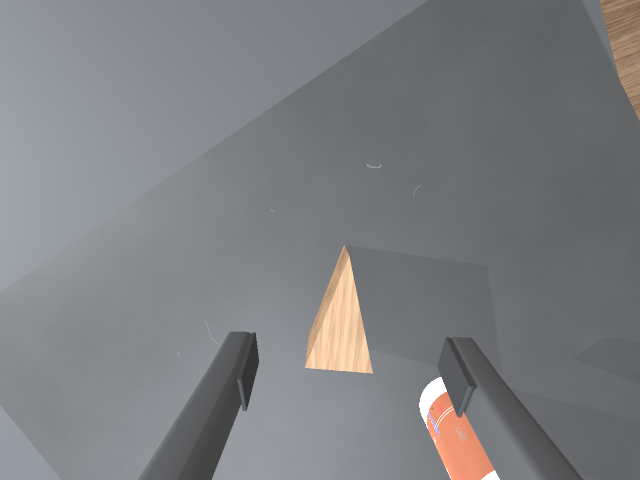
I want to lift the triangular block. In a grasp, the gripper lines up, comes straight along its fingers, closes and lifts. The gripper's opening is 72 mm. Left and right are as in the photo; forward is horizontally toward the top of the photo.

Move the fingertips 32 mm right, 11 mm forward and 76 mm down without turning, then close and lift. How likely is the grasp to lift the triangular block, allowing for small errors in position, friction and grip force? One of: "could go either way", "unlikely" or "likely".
unlikely
